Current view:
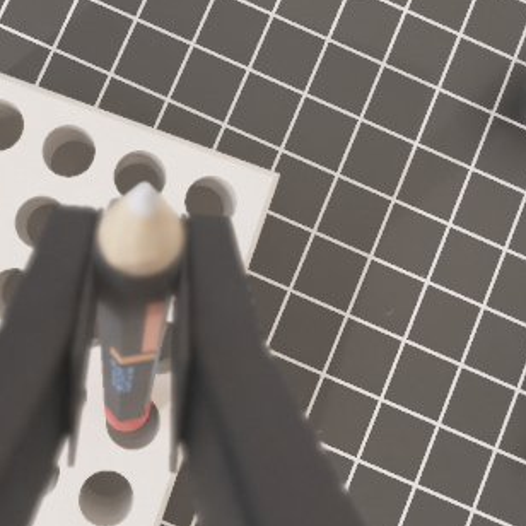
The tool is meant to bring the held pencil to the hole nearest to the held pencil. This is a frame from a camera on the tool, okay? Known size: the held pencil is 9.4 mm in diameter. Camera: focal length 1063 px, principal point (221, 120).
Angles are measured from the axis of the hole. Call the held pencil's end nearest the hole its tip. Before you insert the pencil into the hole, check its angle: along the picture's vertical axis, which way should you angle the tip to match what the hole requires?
Up
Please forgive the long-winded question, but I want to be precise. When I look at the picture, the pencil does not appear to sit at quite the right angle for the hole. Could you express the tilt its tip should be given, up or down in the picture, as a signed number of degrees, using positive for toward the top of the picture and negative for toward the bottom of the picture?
+15°
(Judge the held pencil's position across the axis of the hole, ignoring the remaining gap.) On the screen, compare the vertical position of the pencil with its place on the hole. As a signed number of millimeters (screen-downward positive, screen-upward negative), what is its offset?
-2.8 mm
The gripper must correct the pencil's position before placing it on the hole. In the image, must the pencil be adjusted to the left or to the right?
To the right
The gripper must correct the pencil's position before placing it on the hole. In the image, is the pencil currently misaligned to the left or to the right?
To the left
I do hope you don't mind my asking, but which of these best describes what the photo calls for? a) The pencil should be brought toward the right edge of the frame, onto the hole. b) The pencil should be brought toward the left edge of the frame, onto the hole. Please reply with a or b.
a
